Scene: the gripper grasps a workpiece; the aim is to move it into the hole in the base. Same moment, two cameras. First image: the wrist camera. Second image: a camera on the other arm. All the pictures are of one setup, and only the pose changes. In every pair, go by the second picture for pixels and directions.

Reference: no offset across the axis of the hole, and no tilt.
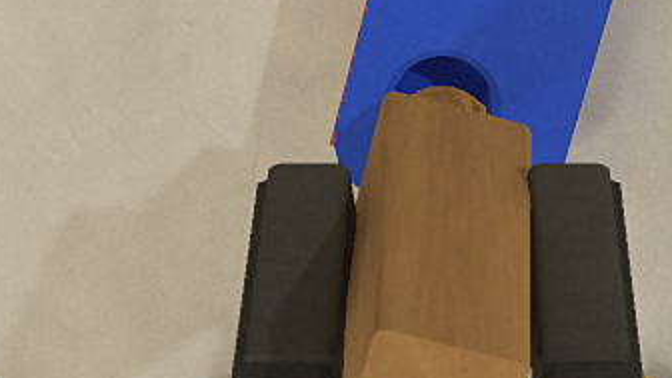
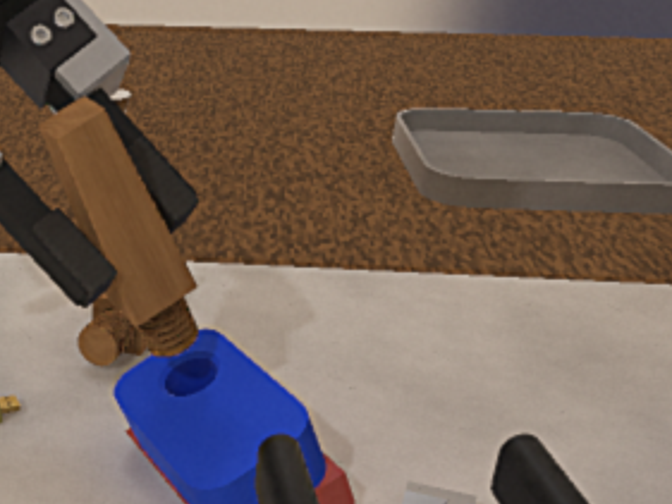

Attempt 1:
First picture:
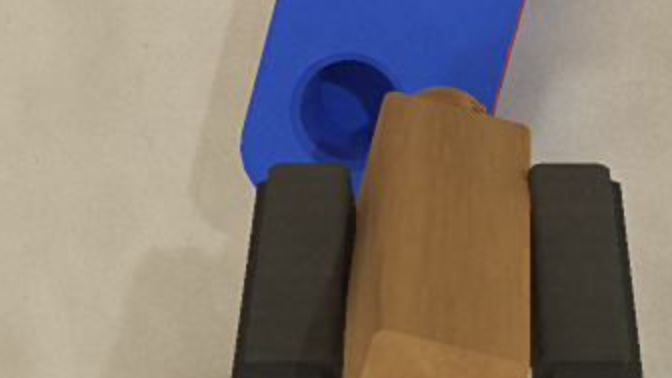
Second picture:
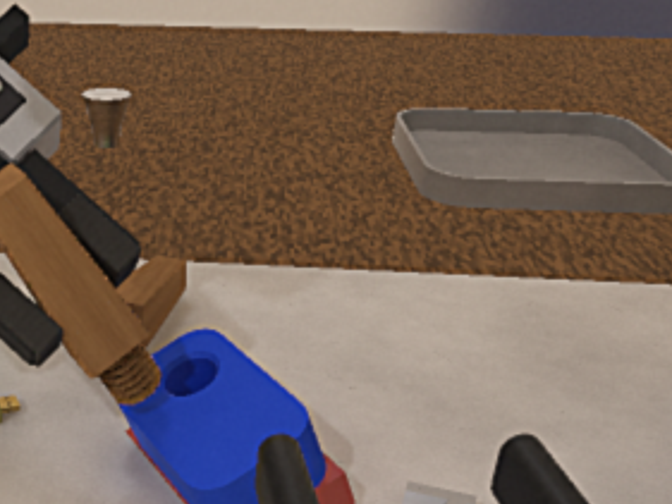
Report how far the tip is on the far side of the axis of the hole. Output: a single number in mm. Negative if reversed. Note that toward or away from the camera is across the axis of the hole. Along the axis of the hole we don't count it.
-5.9

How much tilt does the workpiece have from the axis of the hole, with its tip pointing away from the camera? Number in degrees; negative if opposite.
-3

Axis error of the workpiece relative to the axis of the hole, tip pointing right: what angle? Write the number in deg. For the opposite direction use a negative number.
+7
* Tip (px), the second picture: [138, 386]
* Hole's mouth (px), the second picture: [189, 373]
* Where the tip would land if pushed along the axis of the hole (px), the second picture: [149, 407]
